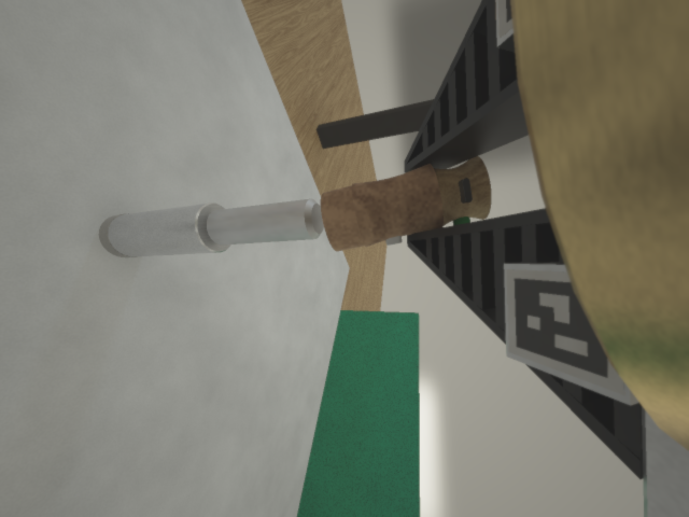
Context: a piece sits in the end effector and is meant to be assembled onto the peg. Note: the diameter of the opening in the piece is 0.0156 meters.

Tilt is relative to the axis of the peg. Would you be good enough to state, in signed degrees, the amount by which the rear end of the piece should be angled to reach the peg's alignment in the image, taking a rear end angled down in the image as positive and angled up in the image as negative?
+8°

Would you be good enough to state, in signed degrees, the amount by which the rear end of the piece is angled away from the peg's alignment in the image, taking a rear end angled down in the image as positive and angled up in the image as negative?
-8°

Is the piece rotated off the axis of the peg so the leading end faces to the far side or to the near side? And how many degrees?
8° to the near side

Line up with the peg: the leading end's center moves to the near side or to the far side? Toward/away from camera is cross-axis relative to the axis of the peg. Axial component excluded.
Far side

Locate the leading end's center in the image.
(330, 222)

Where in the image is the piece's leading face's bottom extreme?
(337, 251)

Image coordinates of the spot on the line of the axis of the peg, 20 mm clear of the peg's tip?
(370, 214)

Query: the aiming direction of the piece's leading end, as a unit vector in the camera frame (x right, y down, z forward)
[-0.96, 0.19, 0.20]

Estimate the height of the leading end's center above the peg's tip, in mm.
6.2

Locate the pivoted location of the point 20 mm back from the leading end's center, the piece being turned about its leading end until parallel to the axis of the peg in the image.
(386, 217)

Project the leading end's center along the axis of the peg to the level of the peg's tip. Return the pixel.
(314, 224)
